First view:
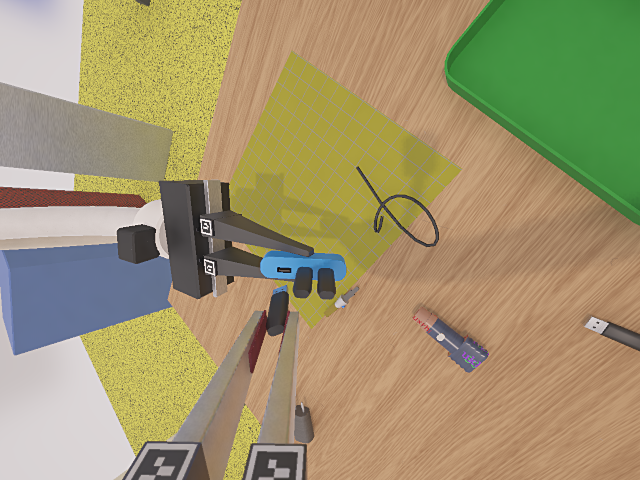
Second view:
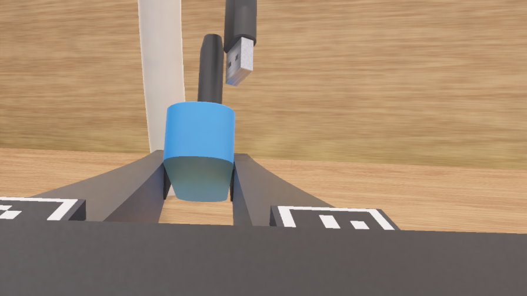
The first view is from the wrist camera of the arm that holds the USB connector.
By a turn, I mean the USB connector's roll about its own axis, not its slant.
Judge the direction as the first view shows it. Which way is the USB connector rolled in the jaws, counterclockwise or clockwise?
Counterclockwise

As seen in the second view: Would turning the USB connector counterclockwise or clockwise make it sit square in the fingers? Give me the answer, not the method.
Counterclockwise

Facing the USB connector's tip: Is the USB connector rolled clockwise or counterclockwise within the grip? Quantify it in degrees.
Clockwise, 21°

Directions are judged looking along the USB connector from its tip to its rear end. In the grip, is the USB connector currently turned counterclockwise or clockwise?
Clockwise
